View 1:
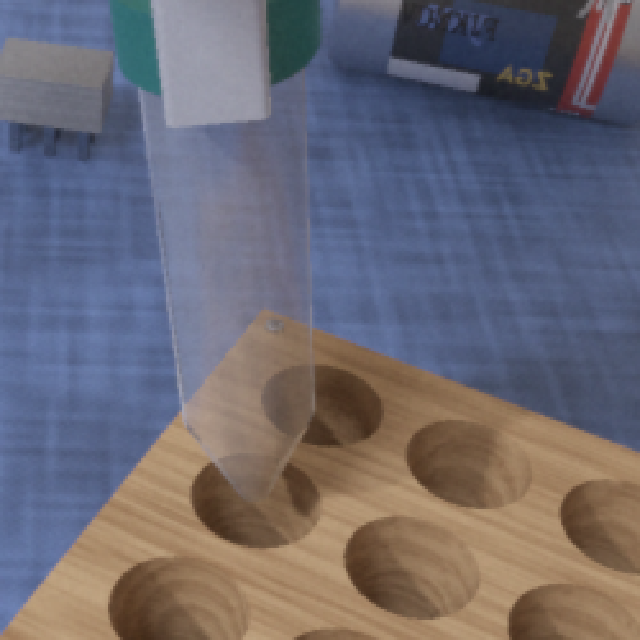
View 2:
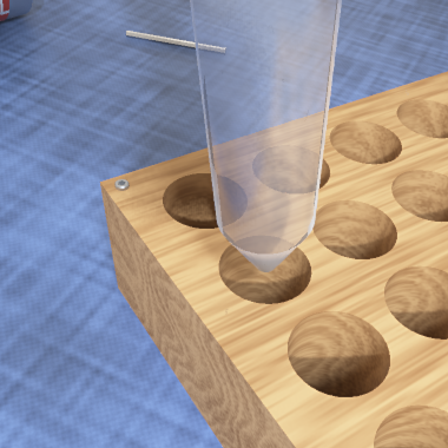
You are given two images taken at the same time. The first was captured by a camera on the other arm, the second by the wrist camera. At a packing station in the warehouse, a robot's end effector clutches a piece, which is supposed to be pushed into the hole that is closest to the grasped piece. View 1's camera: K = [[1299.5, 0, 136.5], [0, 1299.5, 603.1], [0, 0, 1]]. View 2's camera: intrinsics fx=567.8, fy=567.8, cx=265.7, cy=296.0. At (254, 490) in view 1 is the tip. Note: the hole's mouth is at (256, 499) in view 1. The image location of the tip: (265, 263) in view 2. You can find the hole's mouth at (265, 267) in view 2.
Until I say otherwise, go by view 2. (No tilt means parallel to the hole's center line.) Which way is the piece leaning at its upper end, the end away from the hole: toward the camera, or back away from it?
Toward the camera

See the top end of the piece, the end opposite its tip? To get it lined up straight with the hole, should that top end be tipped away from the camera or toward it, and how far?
Away from the camera, 10 degrees.

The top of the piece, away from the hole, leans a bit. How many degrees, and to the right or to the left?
4° to the left

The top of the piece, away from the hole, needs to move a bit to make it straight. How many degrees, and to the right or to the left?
4° to the right
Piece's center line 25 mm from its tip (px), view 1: (247, 401)
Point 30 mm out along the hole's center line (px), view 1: (276, 392)
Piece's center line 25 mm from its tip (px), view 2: (265, 209)
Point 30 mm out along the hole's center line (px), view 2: (275, 189)
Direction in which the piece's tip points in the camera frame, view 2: [0.00, 0.50, 0.86]
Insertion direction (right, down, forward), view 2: [-0.09, 0.64, 0.76]
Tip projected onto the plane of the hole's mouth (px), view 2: (265, 269)
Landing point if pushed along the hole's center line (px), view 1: (253, 500)
